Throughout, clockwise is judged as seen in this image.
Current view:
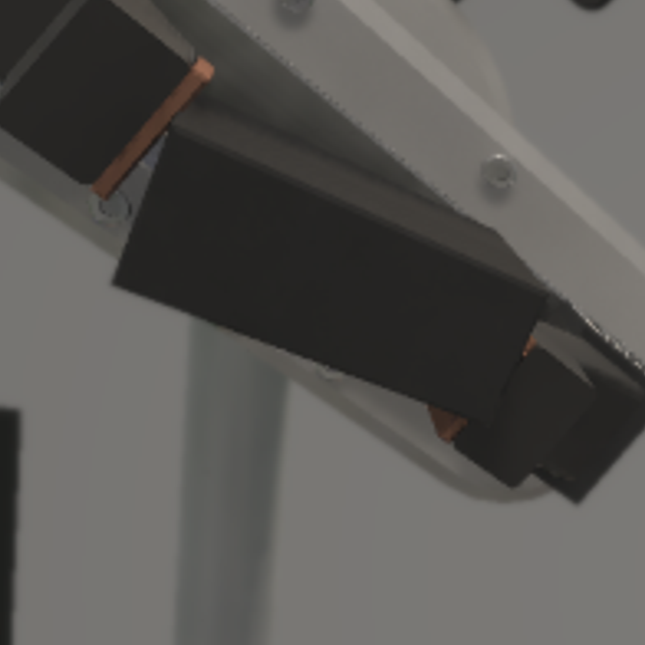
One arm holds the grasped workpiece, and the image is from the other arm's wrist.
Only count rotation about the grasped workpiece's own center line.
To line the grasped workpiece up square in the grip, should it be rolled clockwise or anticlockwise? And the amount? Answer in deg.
Clockwise, 16°

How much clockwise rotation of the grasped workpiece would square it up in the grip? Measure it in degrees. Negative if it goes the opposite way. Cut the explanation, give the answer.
16
